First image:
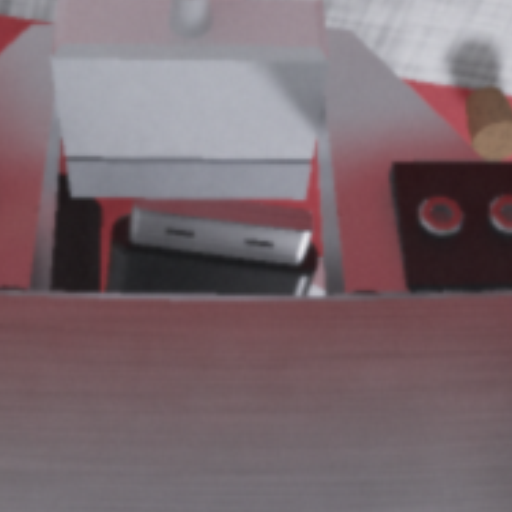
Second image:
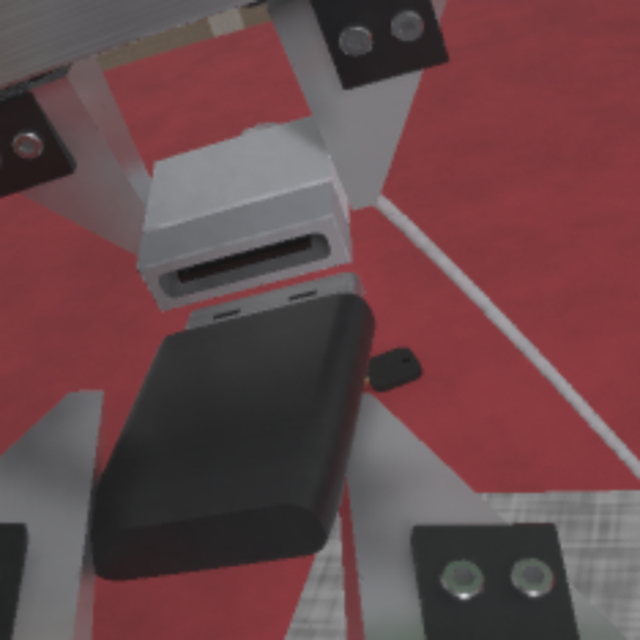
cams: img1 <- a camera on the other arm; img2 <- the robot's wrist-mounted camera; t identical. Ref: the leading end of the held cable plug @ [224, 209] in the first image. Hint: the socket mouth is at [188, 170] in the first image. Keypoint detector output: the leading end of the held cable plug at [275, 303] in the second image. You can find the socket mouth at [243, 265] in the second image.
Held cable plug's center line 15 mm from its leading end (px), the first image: [210, 268]
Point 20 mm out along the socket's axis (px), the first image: [187, 238]
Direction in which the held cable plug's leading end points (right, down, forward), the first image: [0.13, -0.74, -0.66]
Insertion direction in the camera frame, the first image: [0.01, -0.63, -0.77]
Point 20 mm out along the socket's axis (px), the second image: [238, 352]
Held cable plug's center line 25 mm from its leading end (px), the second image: [241, 408]
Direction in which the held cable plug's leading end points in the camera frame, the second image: [0.22, -0.63, 0.75]
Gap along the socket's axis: 11 mm
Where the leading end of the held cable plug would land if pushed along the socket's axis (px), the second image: [276, 257]
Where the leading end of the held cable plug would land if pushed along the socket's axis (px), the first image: [227, 169]

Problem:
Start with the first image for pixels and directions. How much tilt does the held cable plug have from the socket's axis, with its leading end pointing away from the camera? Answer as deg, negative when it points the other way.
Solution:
10

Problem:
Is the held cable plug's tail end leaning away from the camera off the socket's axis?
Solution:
No

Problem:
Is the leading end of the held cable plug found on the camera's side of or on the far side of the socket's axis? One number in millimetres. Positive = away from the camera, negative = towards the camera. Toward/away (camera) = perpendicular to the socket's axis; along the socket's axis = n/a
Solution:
0

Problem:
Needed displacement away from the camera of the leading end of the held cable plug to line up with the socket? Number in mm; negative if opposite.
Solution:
0

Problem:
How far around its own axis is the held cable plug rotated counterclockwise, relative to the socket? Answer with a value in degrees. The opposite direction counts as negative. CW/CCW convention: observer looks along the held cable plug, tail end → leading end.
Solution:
4

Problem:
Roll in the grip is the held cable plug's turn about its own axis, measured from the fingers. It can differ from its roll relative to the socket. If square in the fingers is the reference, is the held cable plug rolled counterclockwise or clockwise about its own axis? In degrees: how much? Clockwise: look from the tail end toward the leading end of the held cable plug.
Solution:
25° counterclockwise

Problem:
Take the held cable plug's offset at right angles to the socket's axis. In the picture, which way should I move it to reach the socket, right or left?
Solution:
left

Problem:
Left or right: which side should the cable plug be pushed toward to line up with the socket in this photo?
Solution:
left

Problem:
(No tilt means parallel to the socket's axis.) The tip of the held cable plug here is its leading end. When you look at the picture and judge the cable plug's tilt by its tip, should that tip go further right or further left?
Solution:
The tip should go further left.

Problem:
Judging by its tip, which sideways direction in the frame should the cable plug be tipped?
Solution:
Left

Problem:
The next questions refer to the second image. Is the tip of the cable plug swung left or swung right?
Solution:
It's swung right.

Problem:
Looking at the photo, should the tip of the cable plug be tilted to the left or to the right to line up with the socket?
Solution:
To the left.
